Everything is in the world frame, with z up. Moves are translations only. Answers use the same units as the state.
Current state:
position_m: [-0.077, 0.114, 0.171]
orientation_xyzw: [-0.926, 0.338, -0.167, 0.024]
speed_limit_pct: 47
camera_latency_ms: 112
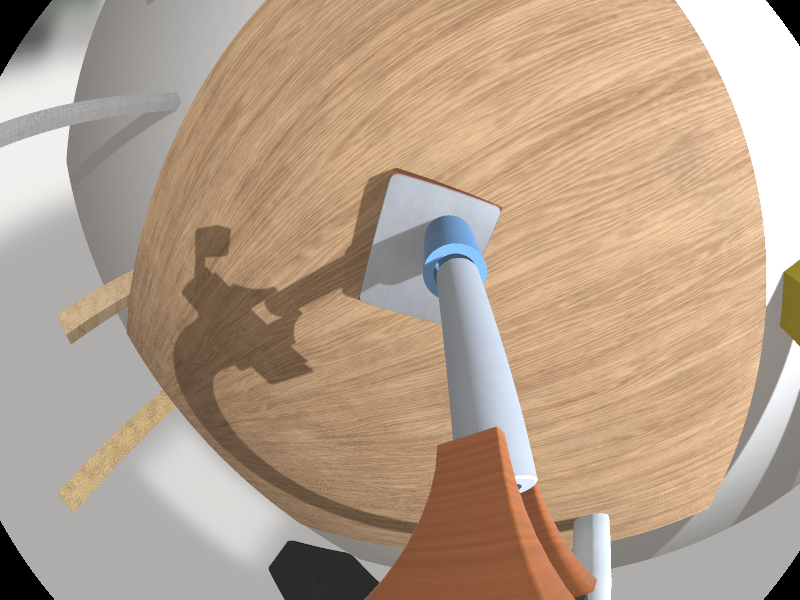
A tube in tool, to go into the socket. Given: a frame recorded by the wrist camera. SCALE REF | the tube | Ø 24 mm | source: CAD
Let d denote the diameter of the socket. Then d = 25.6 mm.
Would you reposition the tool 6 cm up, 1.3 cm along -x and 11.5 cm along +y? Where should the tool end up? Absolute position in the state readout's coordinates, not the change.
[-0.090, 0.229, 0.231]
